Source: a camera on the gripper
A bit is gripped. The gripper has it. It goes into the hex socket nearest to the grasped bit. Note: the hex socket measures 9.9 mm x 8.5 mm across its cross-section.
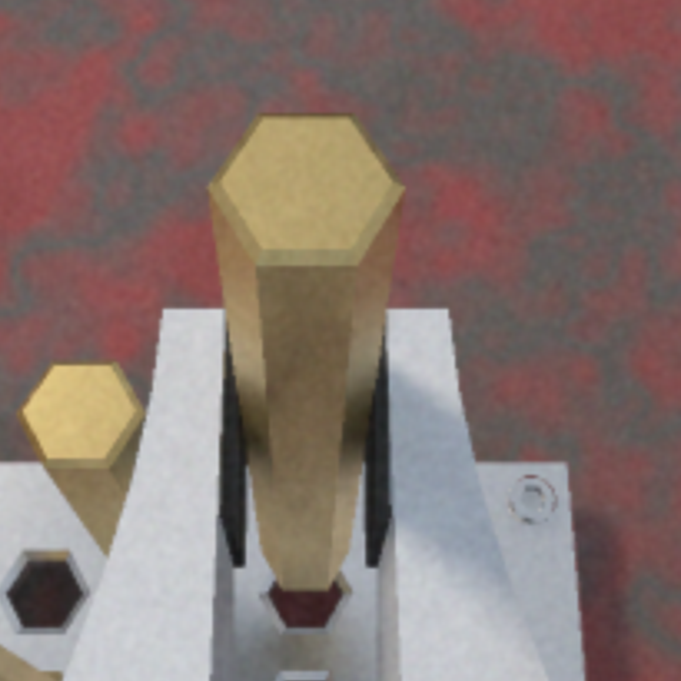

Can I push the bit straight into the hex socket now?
Yes. It's lined up and straight, so push it straight in.

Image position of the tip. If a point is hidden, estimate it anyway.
[305, 553]

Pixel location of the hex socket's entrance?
[305, 592]

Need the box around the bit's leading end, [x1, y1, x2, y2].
[269, 520, 340, 586]

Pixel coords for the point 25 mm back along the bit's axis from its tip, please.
[305, 494]

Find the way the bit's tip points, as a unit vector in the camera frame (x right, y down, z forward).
[0.00, 0.39, 0.92]

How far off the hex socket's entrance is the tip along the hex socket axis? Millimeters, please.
Hard to tell when looking along the axis: roughly 15 to 32 mm. A look from the side would settle it.

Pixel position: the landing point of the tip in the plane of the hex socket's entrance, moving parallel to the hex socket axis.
[305, 592]
